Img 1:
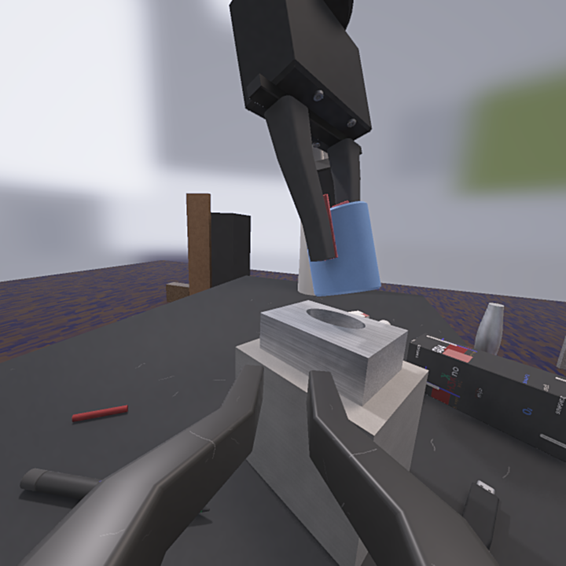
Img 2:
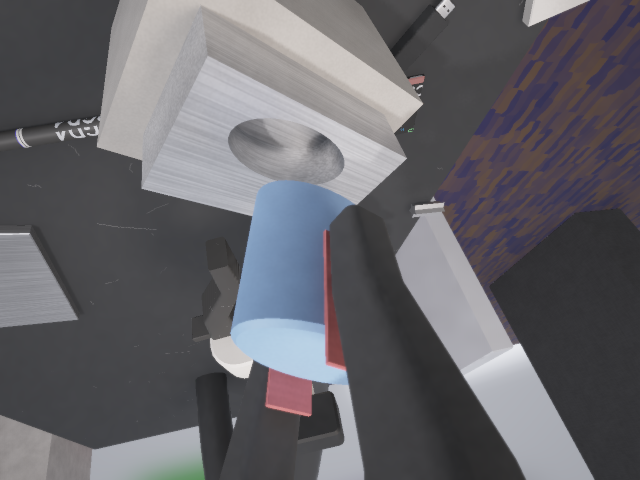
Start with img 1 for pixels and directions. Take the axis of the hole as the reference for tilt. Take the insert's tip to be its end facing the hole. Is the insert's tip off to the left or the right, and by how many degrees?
The right, 15°
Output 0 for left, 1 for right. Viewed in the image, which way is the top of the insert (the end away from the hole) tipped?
0
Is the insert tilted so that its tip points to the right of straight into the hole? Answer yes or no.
yes
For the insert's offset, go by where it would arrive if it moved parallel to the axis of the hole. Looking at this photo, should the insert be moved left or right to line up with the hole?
It should be moved left.
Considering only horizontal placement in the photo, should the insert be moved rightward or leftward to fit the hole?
It should be moved leftward.
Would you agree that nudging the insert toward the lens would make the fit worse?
Yes
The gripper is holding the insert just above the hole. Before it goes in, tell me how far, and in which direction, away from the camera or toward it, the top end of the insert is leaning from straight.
10 degrees, away from the camera
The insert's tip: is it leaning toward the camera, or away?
toward
